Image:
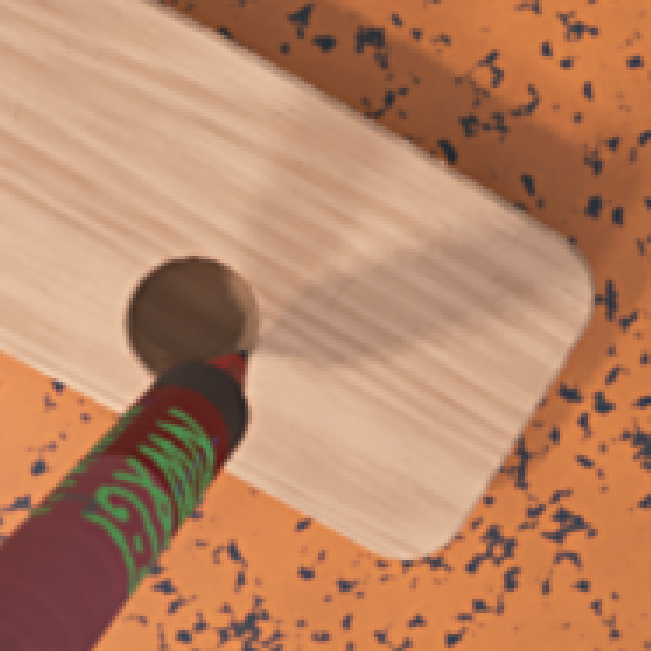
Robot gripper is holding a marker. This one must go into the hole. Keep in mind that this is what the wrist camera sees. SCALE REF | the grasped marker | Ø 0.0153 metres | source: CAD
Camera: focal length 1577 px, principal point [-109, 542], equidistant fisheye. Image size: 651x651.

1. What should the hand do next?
Swing the marker's rear end 17 degrees right and 5 degrees up in the image, pivoting on its leading end. Move the marker 8.2 mm left and 4.4 mm up in the image. Then slide it straight in.
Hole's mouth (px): [194, 322]
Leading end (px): [244, 355]
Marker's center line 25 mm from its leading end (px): [204, 404]
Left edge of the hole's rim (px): [127, 319]

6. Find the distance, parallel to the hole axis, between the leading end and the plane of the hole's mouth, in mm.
Can't tell exactly when looking along the axis: roughly 0 to 22 mm. A side view would help.
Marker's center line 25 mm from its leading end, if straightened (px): [255, 396]
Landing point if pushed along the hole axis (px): [243, 352]
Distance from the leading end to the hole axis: 9.3 mm
